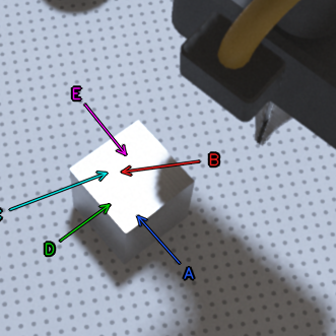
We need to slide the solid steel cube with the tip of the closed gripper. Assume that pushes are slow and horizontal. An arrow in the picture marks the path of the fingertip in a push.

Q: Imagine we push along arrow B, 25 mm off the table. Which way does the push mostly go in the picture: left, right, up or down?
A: left

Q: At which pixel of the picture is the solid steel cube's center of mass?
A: (131, 194)

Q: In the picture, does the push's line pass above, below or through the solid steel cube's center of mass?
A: Above it

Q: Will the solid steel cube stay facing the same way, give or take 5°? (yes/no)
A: no
